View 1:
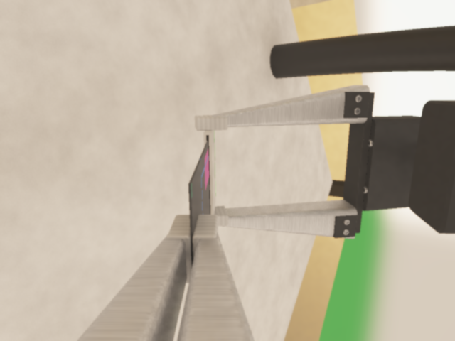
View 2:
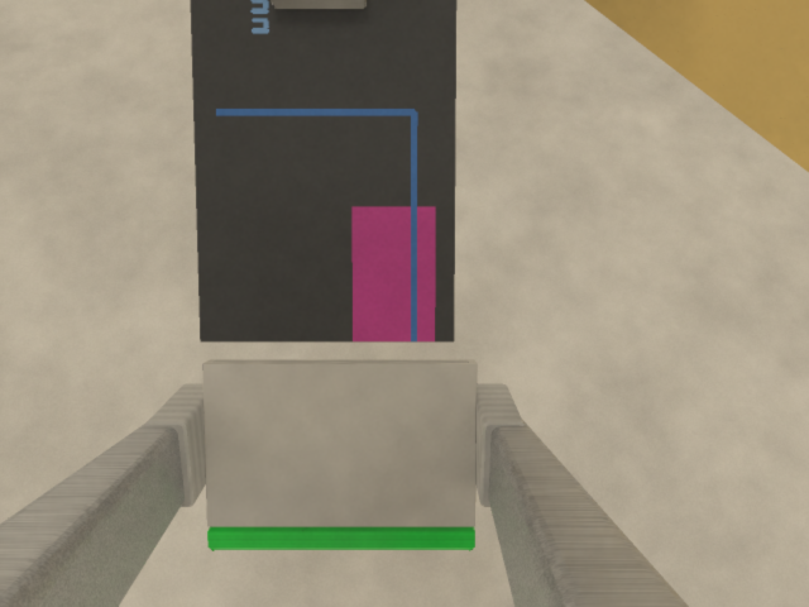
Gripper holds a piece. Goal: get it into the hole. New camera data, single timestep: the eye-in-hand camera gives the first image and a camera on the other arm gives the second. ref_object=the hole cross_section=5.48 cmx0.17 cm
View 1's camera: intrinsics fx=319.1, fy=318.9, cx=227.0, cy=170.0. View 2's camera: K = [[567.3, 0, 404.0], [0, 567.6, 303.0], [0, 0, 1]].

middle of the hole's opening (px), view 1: (208,178)
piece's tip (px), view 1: (208,184)
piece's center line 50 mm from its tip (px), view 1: (201,216)
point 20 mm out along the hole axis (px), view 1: (206,188)
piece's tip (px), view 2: (327,342)
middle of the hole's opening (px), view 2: (340,361)
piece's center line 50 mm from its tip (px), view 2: (324,101)
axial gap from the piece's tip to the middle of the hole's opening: 4 mm
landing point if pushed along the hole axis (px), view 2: (327,361)
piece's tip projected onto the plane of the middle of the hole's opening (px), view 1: (208,182)

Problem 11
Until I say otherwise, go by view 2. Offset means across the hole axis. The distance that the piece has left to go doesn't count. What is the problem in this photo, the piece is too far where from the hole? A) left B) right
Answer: A

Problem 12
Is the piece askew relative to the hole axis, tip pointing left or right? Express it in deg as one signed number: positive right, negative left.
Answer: 0

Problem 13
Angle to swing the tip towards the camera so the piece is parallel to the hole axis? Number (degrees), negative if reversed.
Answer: 0

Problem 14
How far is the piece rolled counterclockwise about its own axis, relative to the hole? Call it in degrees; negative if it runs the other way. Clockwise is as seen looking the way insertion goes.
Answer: 0

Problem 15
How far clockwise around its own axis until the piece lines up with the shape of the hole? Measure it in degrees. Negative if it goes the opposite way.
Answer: 0
